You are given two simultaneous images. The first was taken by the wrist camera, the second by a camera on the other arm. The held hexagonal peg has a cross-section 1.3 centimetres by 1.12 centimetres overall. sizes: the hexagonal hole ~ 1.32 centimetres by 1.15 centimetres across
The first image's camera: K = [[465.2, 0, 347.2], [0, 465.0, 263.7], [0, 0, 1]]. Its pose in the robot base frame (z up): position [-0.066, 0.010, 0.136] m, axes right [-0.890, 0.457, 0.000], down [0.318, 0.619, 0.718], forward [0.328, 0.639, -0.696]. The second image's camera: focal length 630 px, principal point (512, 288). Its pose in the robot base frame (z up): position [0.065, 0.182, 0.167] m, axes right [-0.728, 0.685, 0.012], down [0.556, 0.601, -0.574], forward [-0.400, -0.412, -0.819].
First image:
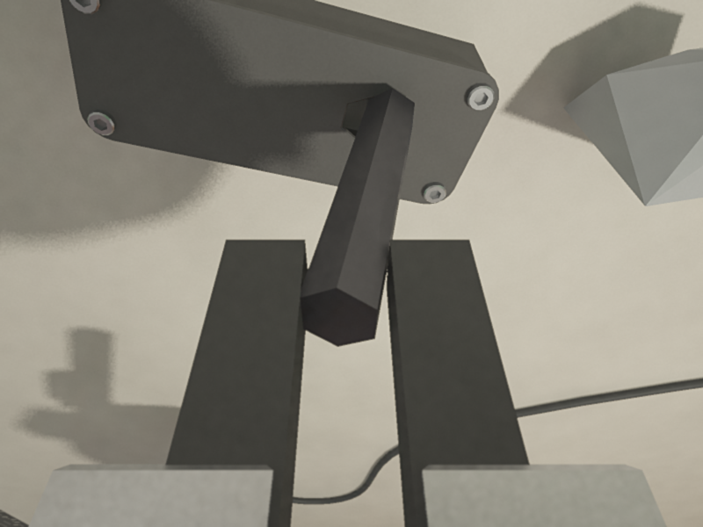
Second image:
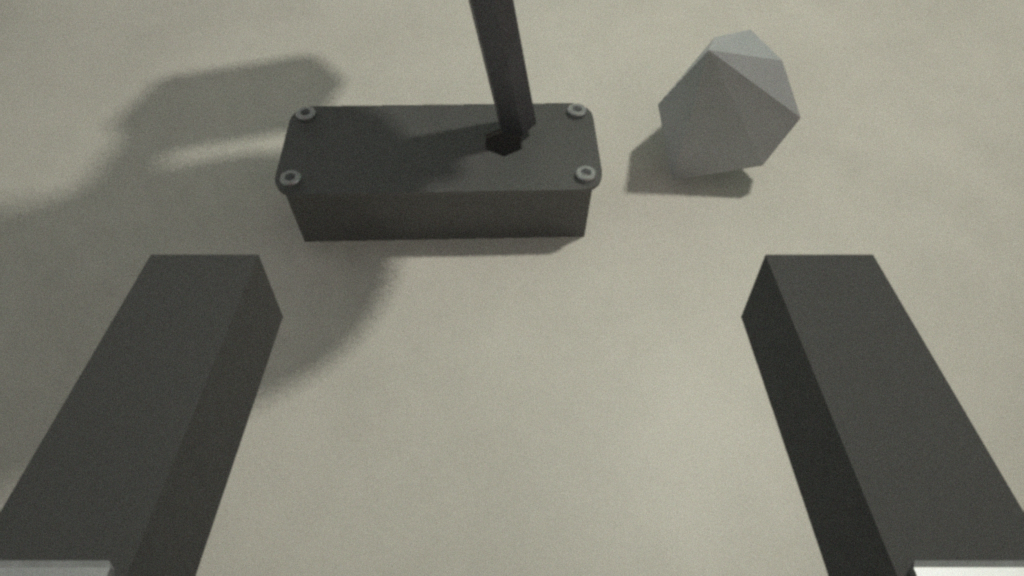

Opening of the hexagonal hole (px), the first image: (366, 121)
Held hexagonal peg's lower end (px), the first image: (390, 113)
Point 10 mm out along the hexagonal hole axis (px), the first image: (367, 142)
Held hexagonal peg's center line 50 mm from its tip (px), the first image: (357, 241)
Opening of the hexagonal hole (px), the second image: (503, 141)
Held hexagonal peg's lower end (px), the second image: (517, 122)
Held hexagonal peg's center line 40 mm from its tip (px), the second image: (493, 10)
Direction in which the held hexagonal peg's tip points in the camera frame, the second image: [0.18, 0.57, 0.81]
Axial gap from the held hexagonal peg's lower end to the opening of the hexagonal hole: 3.3 mm
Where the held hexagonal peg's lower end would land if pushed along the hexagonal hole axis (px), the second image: (517, 130)
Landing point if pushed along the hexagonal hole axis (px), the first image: (390, 107)
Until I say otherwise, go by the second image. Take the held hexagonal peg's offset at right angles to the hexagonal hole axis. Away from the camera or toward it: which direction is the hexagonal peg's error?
Away from the camera.
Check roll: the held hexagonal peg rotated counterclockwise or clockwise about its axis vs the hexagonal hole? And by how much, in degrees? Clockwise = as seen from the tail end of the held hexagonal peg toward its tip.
Counterclockwise, 14°
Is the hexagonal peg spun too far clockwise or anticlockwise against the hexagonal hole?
anticlockwise
